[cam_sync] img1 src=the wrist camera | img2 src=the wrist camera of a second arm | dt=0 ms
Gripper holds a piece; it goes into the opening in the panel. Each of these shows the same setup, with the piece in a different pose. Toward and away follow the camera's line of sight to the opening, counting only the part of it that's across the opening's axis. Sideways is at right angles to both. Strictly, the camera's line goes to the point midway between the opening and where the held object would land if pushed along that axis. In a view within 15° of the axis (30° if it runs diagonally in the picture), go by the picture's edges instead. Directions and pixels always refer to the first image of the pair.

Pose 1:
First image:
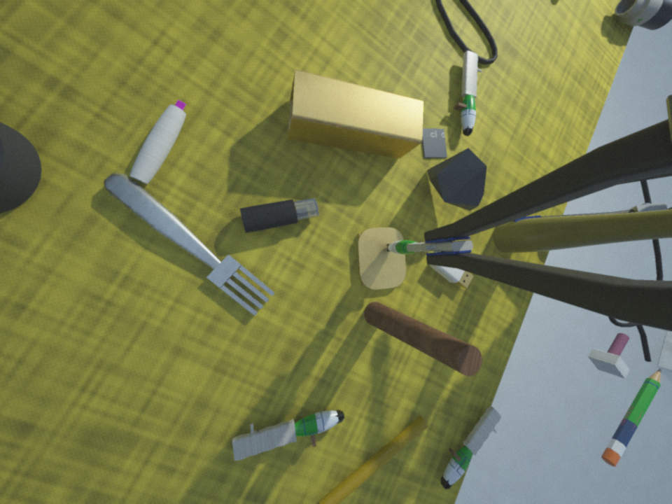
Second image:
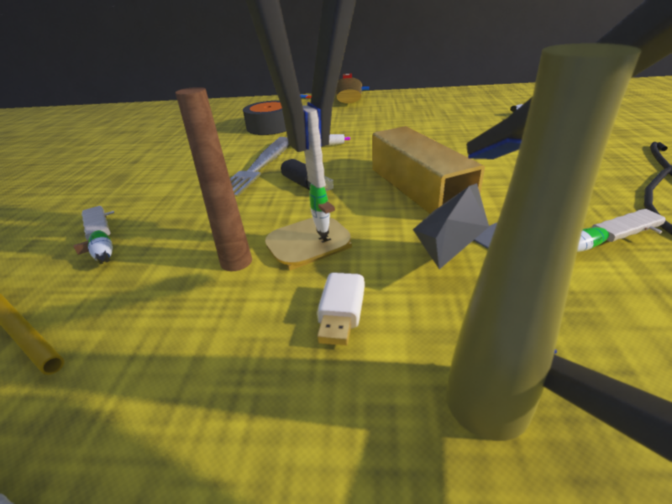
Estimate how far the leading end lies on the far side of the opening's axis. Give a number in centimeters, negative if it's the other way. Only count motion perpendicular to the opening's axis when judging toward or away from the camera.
-0.15

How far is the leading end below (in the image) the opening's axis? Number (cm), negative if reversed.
0.00
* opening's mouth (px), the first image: (390, 247)
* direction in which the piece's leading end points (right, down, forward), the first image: [-0.27, 0.01, 0.96]

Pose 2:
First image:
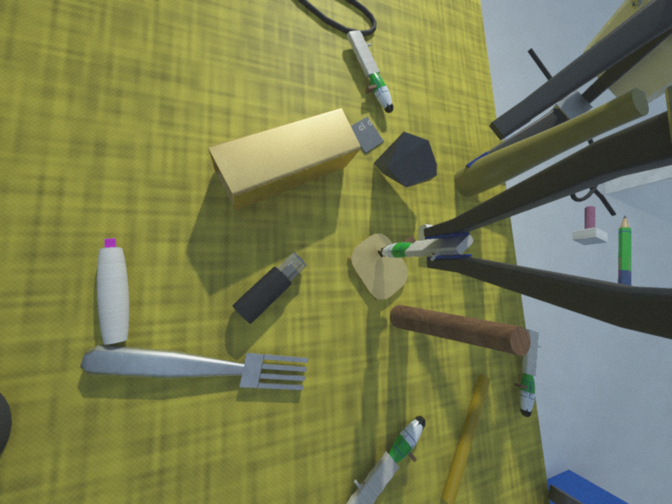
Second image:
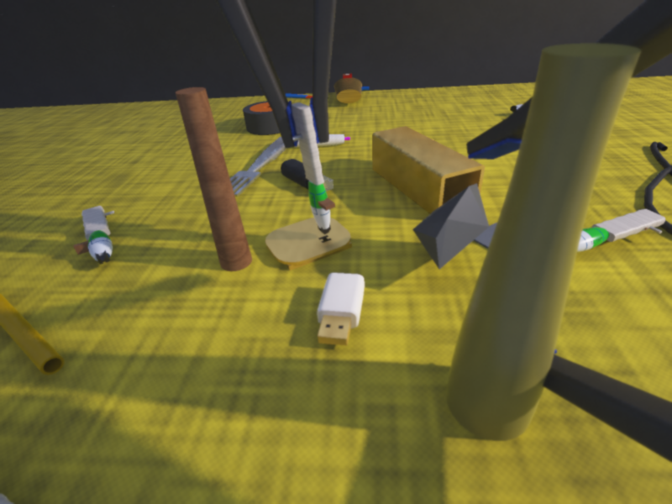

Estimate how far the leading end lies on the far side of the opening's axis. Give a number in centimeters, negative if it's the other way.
-0.14

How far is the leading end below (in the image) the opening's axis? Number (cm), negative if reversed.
-0.06
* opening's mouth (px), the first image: (382, 252)
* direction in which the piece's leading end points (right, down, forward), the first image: [-0.37, 0.06, 0.93]

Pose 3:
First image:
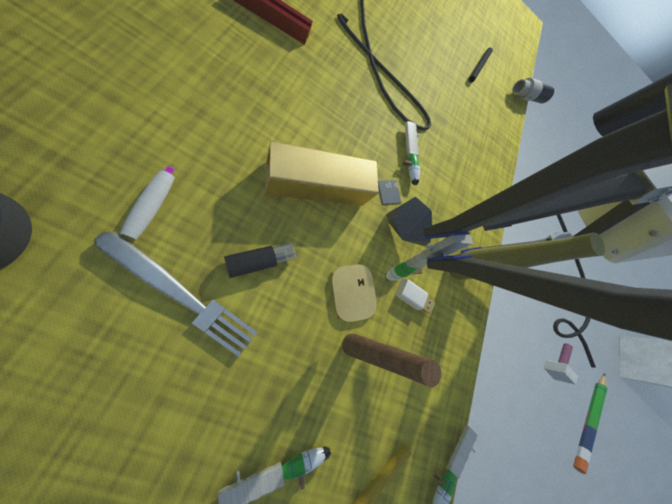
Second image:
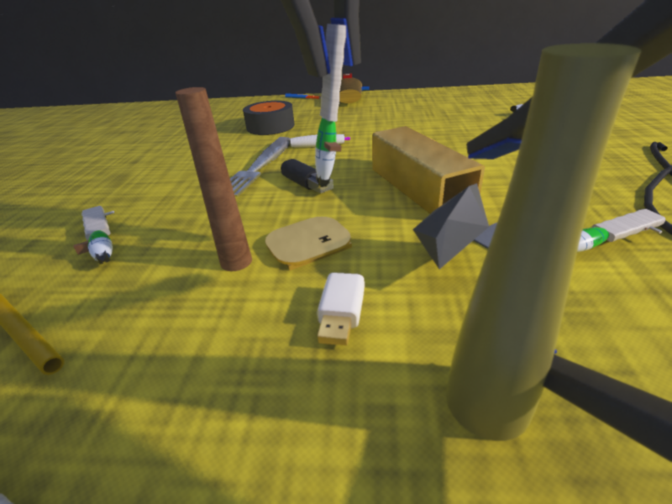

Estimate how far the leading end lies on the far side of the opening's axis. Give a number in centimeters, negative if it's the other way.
0.34
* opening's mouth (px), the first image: (361, 282)
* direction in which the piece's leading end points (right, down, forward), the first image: [-0.33, 0.37, 0.87]

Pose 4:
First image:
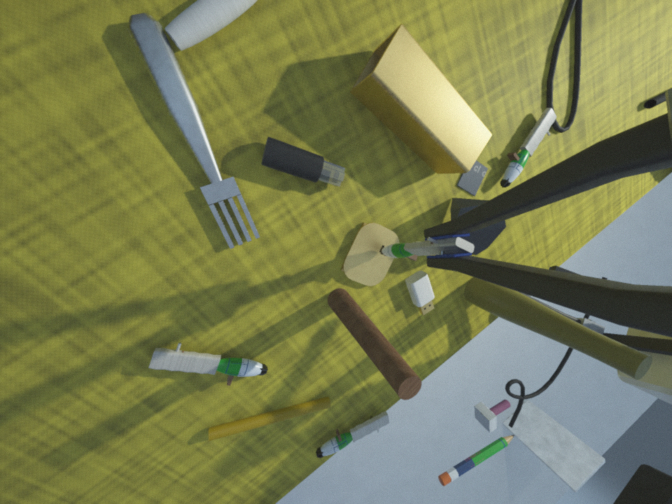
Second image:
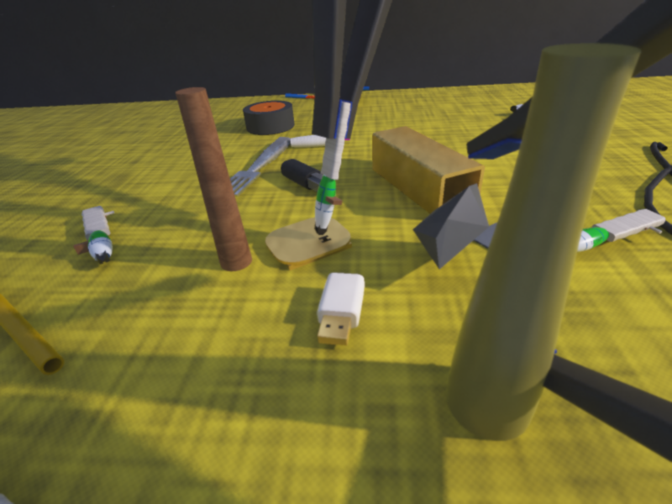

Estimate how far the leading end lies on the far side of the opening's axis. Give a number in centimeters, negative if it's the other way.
-0.20

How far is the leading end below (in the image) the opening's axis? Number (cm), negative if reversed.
0.19
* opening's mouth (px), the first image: (383, 249)
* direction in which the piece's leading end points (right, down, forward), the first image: [-0.37, 0.06, 0.93]

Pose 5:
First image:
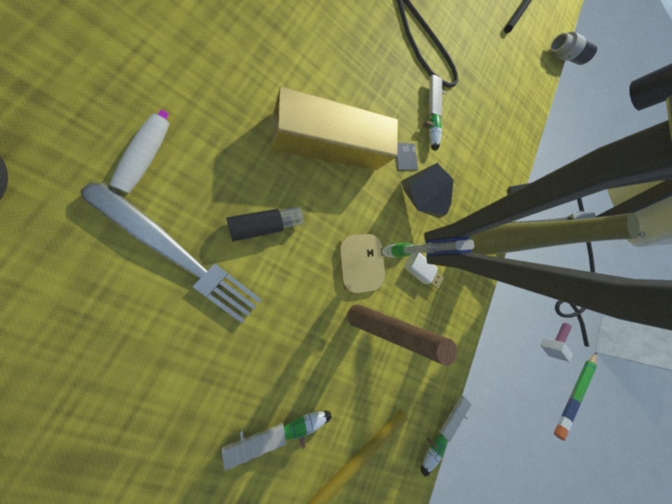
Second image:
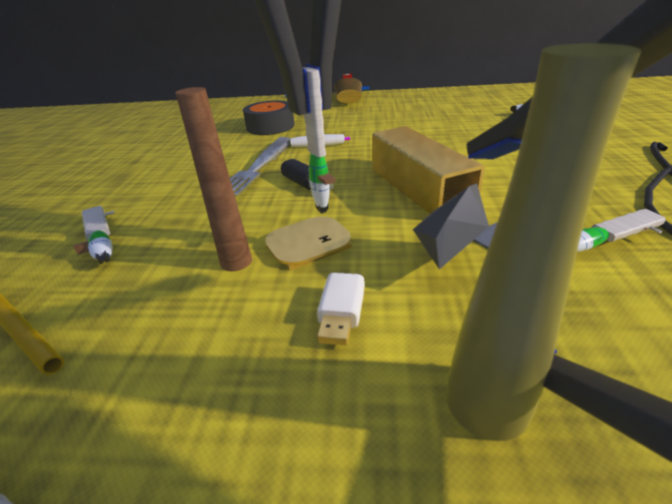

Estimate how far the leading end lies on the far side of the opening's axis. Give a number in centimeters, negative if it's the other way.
0.00

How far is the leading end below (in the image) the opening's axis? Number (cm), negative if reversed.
0.00
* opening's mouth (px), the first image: (370, 252)
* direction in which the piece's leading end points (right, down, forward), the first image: [-0.37, 0.06, 0.93]

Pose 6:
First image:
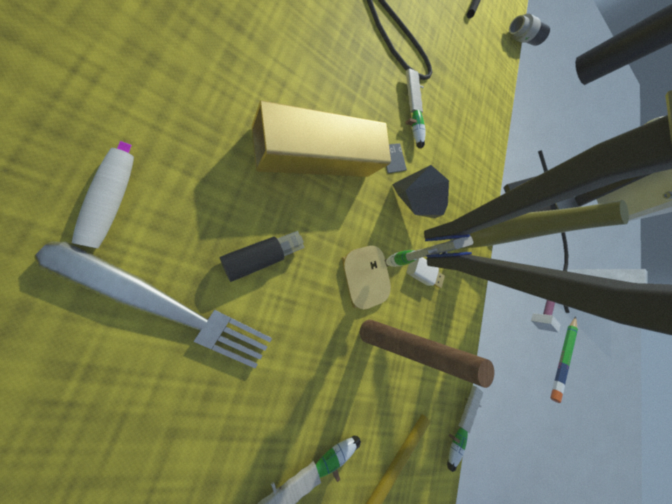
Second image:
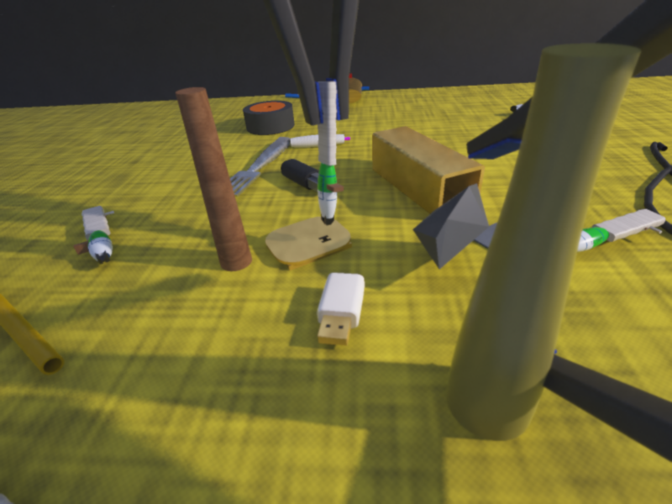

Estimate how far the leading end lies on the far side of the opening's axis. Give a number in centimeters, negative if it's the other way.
0.36

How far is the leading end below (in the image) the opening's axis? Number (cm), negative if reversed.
-0.14
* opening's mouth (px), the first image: (373, 265)
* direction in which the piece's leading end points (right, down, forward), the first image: [-0.31, 0.19, 0.93]
